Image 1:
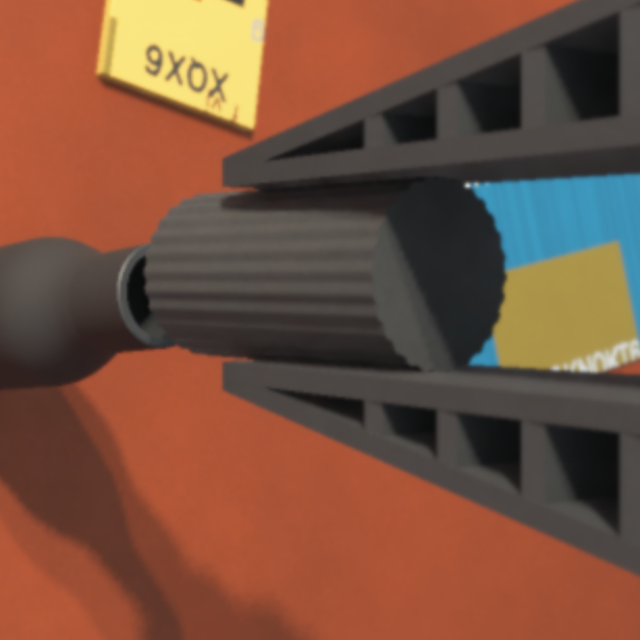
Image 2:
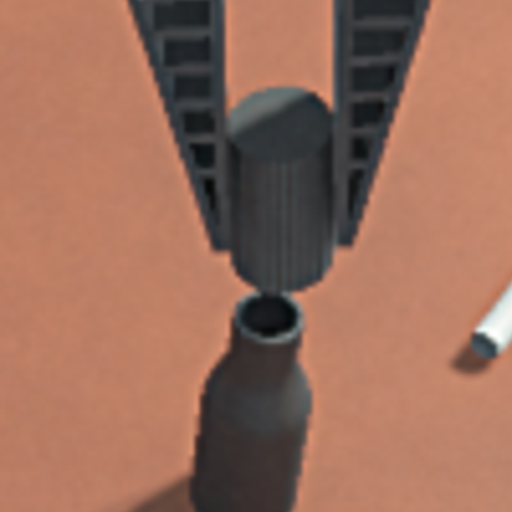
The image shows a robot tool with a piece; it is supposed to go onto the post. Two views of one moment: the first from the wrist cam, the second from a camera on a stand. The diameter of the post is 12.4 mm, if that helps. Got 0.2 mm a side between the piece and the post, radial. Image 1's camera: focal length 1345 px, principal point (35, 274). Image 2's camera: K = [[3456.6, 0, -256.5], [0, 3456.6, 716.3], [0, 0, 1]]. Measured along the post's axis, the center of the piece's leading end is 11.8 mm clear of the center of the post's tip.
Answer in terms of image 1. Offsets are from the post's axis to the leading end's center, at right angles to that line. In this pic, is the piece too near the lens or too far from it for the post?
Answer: Too near
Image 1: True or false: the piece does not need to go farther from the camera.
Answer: False
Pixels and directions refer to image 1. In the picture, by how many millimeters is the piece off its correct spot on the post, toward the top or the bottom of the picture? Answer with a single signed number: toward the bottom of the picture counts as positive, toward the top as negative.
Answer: -1 mm
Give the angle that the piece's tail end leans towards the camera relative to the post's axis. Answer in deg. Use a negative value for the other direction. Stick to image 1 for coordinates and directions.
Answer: 1
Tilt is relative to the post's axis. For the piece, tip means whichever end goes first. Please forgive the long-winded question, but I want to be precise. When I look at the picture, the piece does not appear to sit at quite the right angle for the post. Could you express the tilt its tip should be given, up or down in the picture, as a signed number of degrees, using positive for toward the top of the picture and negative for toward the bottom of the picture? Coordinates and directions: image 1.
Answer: -6°
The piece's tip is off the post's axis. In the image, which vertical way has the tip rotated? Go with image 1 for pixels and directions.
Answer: Up
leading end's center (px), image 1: (208, 274)
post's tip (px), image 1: (161, 295)
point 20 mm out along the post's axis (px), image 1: (281, 277)
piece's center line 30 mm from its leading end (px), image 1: (428, 274)
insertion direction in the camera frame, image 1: [-0.54, 0.10, 0.84]
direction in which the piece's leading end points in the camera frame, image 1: [-0.54, 0.00, 0.84]
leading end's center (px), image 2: (282, 256)
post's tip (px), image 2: (268, 315)
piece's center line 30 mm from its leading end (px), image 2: (280, 130)
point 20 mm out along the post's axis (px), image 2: (280, 235)
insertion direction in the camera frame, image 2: [0.03, 0.56, 0.83]
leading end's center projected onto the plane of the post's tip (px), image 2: (275, 302)
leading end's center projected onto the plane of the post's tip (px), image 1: (141, 285)
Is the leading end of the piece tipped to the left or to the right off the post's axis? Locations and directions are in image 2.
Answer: right
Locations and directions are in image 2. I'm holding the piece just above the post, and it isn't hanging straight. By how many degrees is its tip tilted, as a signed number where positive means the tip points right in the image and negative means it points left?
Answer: 6°
